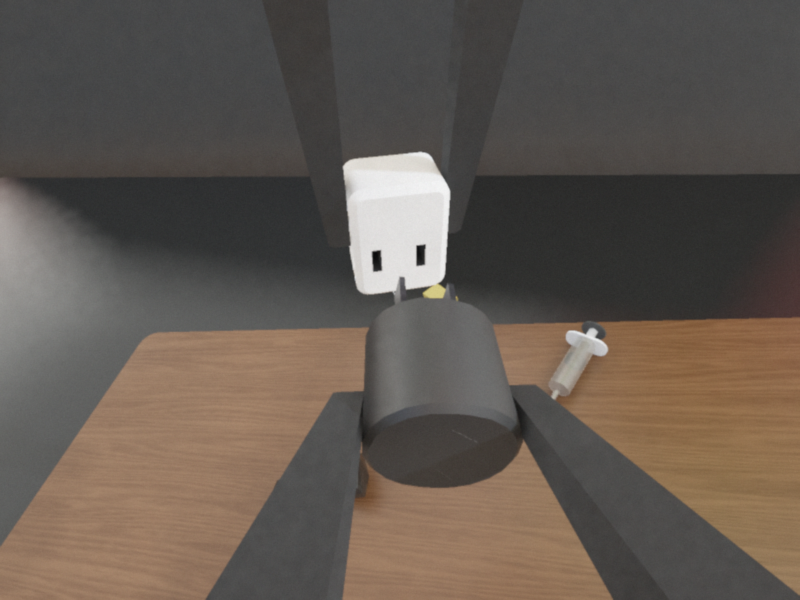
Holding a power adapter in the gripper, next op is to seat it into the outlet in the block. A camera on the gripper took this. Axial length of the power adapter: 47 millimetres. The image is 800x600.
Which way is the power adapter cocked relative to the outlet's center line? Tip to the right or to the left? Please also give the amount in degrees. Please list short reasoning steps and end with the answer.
Tip at (423, 288)
30 mm back along its center line: (434, 379)
If it were straight, that would be at (456, 379)
The difference has a component of 20.8 px to the left
At about 4.77 px/mm, that's 20.8 / 4.77 = 4.4 mm
Its back end leans asin(4.4 / 30) = 8° that way, so its tip points to the right
So: Right, 8°
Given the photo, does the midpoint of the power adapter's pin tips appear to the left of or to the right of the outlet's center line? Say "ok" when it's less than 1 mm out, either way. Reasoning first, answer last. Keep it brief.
Tip at (423, 288), outlet at (399, 258)
Gap along the axis ≈ 15.5 mm
Pushed straight in, it lands at (411, 253)
Its miss has a component of 13.0 px to the right
Scale that way ≈ 3.52 px/mm
Offset = 13.0 / 3.52 = 3.7 mm
So: Right
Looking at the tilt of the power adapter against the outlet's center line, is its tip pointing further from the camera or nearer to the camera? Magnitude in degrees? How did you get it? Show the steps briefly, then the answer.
Tip at (423, 288)
30 mm back along its center line: (434, 379)
If it were straight, that would be at (456, 379)
The difference has a component of 5.4 px nearer to the camera
At about 2.82 px/mm, that's 5.4 / 2.82 = 1.9 mm
Its back end leans asin(1.9 / 30) = 4° that way, so its tip points further from the camera
So: Further, 4°
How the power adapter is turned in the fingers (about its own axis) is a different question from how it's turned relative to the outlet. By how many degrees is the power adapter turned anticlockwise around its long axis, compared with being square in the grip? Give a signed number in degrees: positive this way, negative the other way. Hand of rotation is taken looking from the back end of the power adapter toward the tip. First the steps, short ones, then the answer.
Across its tip, its midline runs from (396, 284) to (450, 292)
Square in the fingers, that would run from (396, 289) to (450, 287)
So it's rolled about 13° clockwise
So: -13
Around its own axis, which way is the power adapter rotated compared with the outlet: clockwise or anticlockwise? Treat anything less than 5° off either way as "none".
Clockwise
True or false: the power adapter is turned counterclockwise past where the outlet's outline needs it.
False
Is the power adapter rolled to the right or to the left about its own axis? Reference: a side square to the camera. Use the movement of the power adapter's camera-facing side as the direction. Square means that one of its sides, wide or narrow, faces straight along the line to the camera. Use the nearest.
Right
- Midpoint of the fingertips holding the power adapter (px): (434, 396)
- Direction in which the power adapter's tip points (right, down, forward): [-0.03, -0.65, 0.76]
